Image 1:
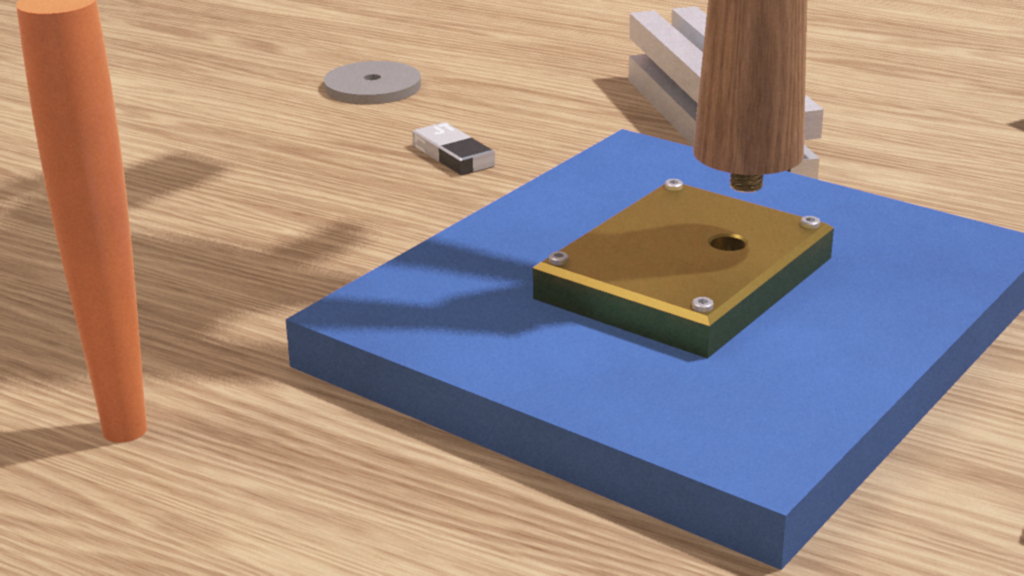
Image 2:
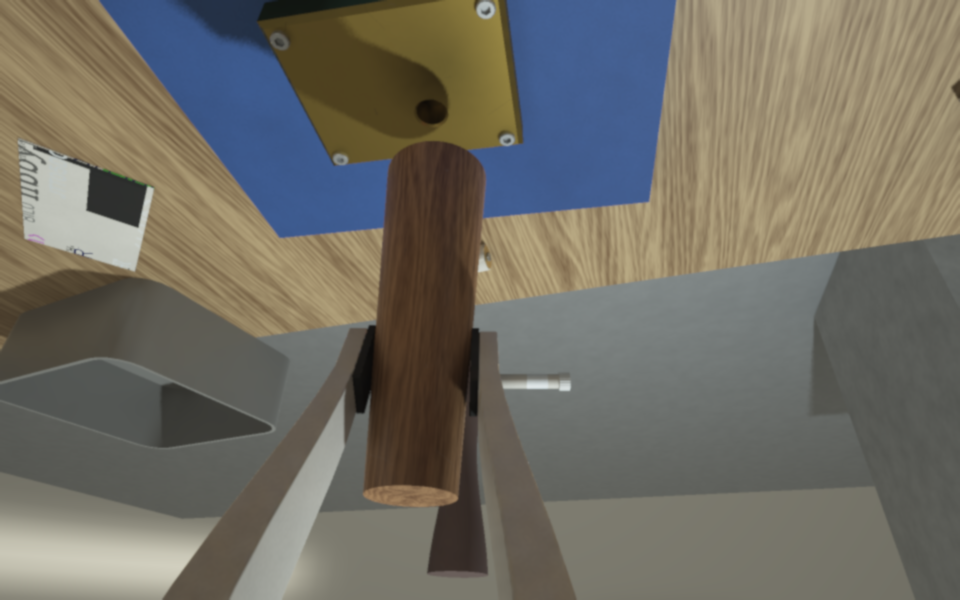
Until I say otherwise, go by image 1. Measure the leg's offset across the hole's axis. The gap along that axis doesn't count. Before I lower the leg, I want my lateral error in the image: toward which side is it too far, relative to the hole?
The right.

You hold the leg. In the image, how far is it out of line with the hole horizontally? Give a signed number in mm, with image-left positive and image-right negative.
-4.3 mm

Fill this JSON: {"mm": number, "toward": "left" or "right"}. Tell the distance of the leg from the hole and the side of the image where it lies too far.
{"mm": 4.3, "toward": "right"}

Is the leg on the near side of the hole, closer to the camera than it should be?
No
